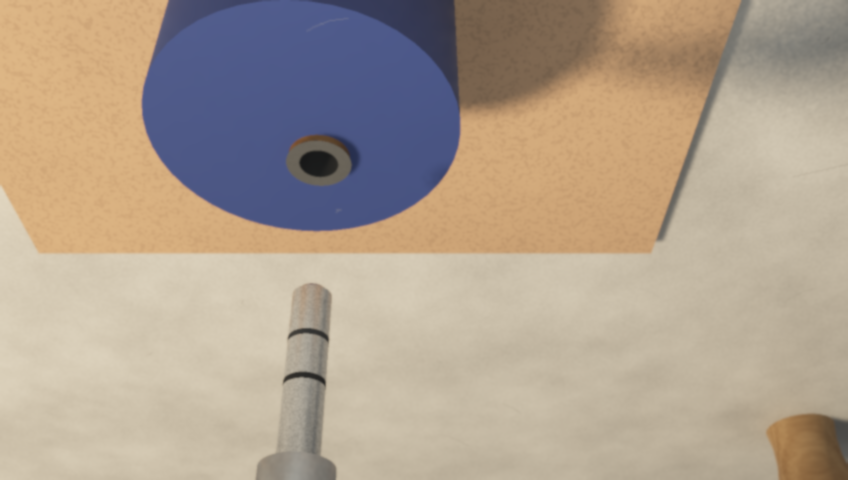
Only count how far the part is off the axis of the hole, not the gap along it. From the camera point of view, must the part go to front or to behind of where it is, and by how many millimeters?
To front, 2.9 mm

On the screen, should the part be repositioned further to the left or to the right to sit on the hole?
It should be repositioned further to the left.

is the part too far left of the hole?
no

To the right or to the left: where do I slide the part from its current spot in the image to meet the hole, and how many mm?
To the left, 0.9 mm
